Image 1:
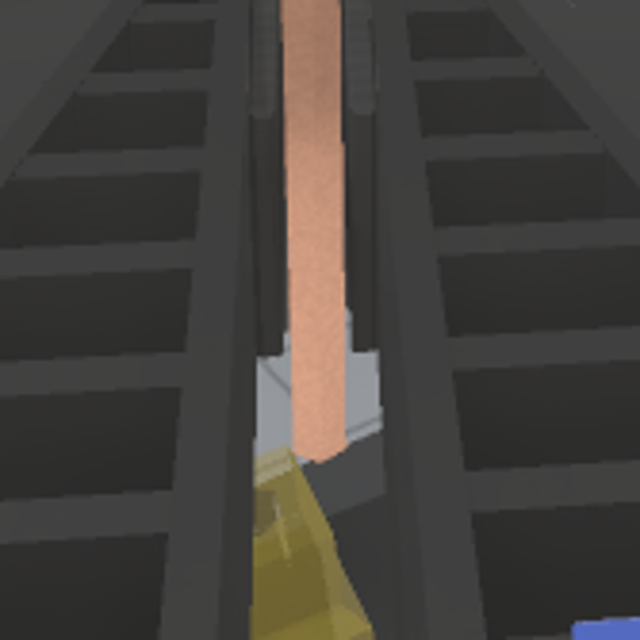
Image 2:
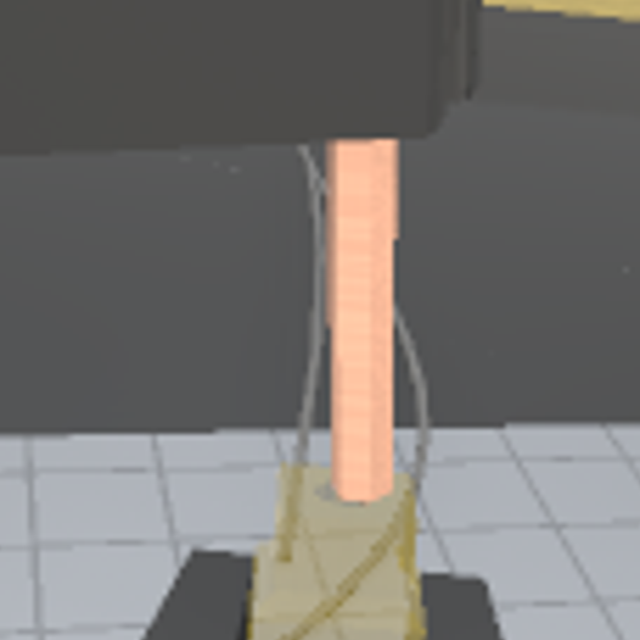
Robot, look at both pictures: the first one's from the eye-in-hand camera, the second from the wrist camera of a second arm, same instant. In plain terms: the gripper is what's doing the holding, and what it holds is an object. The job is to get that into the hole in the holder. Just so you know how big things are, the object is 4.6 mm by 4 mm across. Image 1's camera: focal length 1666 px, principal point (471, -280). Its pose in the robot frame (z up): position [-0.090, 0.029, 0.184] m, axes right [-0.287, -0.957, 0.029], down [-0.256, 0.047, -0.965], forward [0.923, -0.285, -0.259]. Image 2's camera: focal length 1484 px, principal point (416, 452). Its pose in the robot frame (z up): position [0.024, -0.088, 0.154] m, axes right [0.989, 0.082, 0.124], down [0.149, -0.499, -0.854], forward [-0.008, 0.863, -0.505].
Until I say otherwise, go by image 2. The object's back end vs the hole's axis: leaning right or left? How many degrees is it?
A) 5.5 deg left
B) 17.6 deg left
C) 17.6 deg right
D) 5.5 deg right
A
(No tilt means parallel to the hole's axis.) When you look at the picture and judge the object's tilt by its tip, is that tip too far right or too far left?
The tip is too far right.
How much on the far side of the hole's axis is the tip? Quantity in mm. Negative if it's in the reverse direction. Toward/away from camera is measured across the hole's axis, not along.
-6
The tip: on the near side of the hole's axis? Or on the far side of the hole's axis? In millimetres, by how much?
6 mm to the near side
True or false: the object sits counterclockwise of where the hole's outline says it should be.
False.
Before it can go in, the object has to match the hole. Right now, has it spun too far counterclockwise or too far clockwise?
clockwise
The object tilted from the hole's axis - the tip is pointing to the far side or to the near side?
Far side
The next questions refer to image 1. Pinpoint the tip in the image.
(319, 442)
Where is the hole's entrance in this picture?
(248, 512)
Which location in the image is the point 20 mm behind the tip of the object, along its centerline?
(315, 233)
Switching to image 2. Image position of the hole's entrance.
(346, 492)
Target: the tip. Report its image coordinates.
(361, 490)
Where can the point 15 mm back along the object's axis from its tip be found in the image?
(361, 303)
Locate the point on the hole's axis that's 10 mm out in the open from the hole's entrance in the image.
(359, 375)
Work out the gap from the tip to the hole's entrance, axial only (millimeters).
3
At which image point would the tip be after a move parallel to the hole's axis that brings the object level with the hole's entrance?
(357, 528)
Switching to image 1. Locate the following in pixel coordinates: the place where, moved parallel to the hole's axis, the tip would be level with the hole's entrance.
(324, 474)
